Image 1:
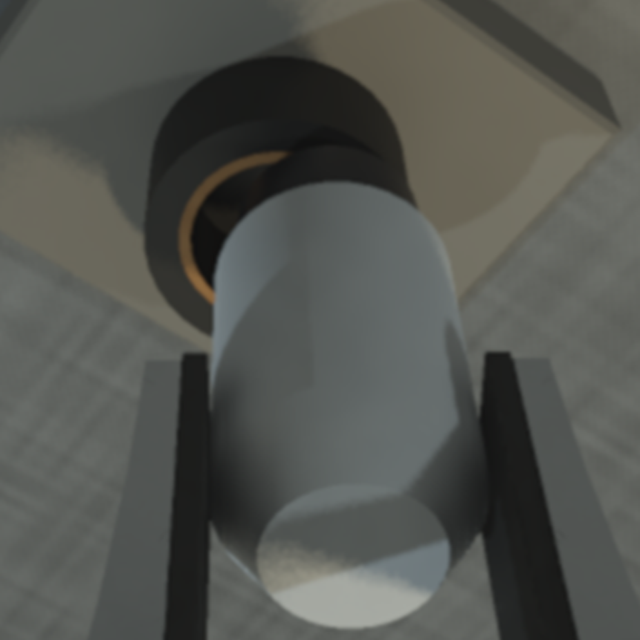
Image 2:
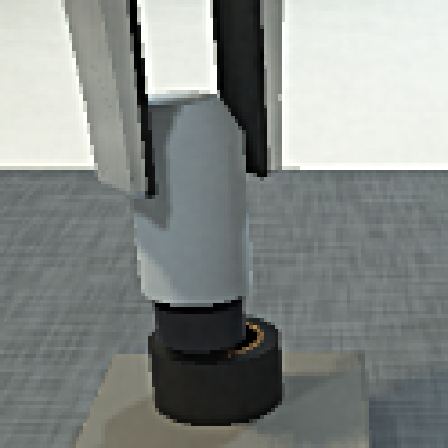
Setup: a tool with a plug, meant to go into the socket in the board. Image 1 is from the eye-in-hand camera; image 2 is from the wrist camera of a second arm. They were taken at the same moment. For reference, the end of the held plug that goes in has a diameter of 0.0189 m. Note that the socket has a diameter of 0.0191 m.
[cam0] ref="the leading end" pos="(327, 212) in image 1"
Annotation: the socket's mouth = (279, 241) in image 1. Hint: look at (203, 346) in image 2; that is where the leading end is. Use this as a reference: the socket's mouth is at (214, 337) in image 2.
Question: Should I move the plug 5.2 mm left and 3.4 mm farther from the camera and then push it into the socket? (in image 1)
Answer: Yes. It's already straight, so go ahead.
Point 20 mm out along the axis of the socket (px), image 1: (282, 349)
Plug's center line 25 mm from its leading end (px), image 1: (337, 350)
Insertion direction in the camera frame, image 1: [0.00, -0.55, 0.83]
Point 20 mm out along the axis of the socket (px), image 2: (207, 251)
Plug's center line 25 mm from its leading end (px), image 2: (193, 236)
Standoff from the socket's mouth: 0.4 mm
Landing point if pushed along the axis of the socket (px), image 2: (203, 348)
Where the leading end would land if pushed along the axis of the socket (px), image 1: (327, 210)
